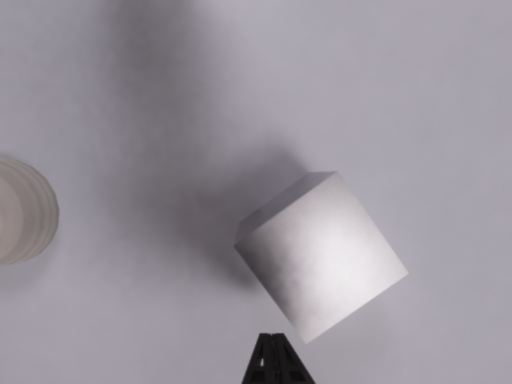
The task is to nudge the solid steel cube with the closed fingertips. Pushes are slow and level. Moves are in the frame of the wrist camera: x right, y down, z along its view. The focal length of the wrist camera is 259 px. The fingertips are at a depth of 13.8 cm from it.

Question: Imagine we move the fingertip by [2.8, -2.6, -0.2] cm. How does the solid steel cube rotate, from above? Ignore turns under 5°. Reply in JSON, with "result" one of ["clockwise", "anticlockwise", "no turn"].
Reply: {"result": "anticlockwise"}
